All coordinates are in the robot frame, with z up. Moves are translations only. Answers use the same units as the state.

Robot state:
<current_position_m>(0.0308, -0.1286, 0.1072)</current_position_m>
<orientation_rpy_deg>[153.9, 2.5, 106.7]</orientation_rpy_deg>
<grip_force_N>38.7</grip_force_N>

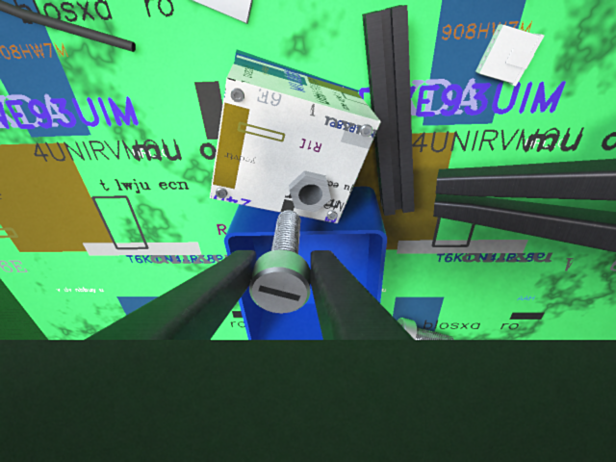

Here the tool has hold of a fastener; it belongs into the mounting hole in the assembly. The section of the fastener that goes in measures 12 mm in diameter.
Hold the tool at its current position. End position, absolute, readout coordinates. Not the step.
(0.0308, -0.1286, 0.1072)
